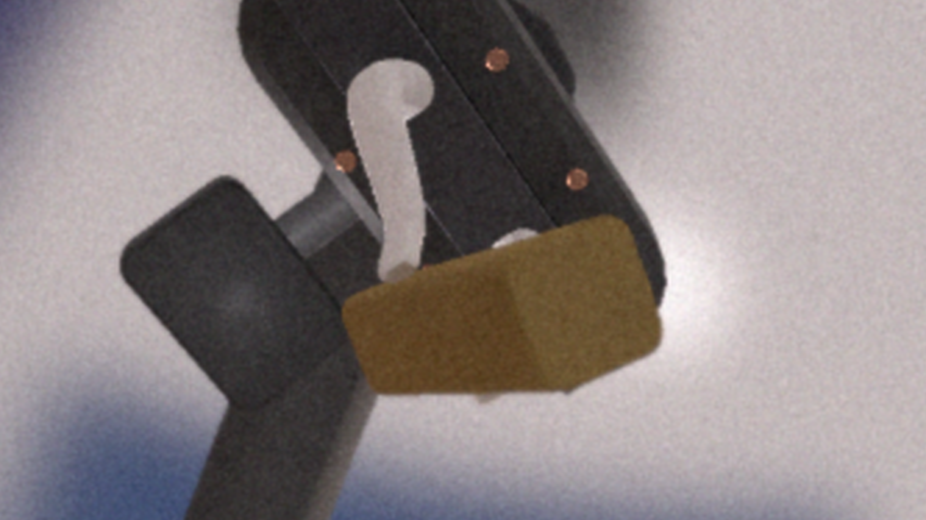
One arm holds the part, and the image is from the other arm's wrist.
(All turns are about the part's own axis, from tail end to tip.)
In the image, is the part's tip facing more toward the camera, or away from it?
Toward
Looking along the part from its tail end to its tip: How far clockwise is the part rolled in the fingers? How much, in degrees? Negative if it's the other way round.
-19
